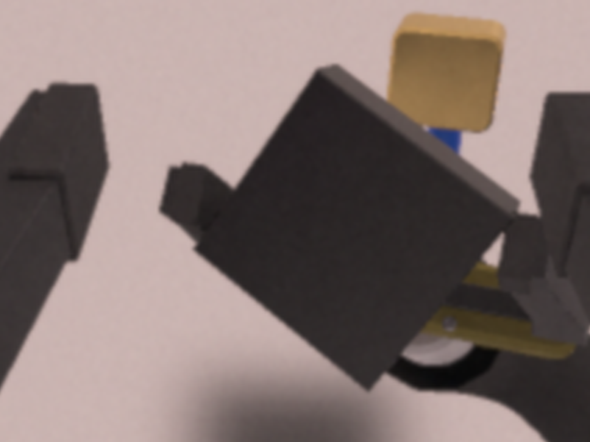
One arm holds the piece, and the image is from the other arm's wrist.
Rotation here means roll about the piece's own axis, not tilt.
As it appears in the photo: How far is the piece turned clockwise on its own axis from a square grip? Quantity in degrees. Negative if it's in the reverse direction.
30

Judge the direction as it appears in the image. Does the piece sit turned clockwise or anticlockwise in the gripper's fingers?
Clockwise
